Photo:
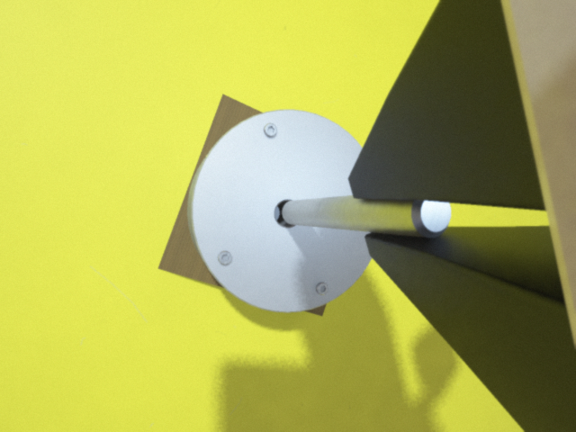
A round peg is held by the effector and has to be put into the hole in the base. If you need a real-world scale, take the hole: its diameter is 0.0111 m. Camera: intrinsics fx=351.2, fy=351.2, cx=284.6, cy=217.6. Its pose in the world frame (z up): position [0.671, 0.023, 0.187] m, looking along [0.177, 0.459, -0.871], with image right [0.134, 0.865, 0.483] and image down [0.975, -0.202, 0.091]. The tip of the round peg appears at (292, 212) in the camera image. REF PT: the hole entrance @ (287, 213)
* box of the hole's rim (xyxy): [275, 200, 300, 226]
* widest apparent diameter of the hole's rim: 26 px
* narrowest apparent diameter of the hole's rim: 25 px
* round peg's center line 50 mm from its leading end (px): (356, 212)
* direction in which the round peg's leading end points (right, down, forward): [-0.34, -0.02, 0.94]
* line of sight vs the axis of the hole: 19°
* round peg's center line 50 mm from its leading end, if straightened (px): (353, 214)
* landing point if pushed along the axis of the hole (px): (289, 212)

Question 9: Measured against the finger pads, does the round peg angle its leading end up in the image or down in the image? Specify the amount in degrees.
0°

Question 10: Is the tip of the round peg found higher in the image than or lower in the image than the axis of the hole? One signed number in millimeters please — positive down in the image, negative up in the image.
-1

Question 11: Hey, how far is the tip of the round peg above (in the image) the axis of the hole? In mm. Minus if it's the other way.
1

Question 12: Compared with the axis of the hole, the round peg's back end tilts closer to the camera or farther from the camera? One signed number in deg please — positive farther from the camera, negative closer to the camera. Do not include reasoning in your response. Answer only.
1

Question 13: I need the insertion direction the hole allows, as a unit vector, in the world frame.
[0.10, 0.17, -0.98]

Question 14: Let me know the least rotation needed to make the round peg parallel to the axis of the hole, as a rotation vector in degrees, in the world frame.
[1, 0, 0]

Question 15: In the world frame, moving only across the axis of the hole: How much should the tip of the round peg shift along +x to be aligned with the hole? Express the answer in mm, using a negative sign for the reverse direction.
0

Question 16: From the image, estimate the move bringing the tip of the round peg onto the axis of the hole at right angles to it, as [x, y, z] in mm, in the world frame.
[0.4, -1.0, -0.1]

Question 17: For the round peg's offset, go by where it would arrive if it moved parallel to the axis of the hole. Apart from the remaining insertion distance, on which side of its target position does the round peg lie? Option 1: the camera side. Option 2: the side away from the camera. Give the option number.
2

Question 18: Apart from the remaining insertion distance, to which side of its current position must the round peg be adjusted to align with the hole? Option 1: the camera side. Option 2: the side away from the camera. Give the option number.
1
